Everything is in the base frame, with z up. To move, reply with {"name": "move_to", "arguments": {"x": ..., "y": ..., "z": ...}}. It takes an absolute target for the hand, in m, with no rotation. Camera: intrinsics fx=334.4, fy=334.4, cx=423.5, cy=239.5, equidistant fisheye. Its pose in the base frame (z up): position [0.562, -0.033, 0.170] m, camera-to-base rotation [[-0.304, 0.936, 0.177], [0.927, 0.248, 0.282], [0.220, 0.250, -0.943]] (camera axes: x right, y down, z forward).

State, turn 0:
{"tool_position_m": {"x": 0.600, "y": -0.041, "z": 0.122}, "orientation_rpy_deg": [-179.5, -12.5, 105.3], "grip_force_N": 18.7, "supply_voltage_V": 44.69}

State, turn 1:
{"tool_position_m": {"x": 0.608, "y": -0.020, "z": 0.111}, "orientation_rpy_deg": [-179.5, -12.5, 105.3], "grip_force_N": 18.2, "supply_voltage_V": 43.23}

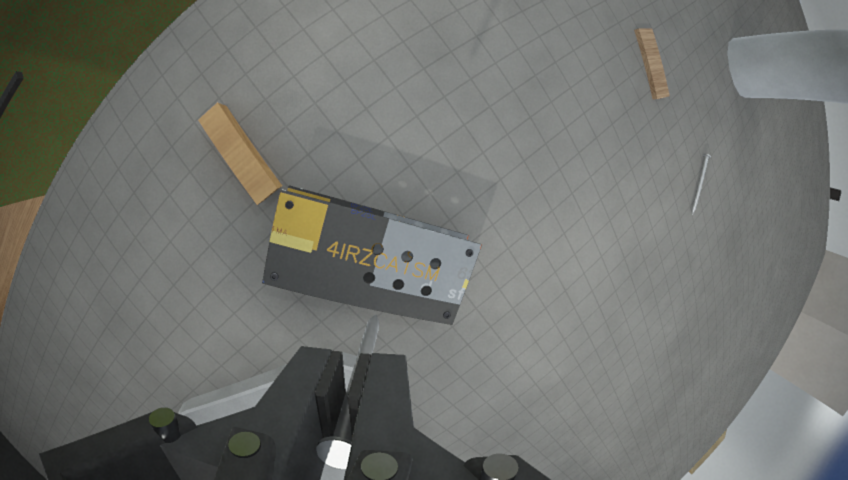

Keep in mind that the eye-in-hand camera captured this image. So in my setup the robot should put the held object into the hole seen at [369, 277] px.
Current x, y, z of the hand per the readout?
{"x": 0.608, "y": -0.020, "z": 0.111}

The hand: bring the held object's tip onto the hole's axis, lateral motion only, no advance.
{"name": "move_to", "arguments": {"x": 0.614, "y": -0.017, "z": 0.111}}

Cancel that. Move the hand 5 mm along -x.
{"name": "move_to", "arguments": {"x": 0.603, "y": -0.020, "z": 0.111}}
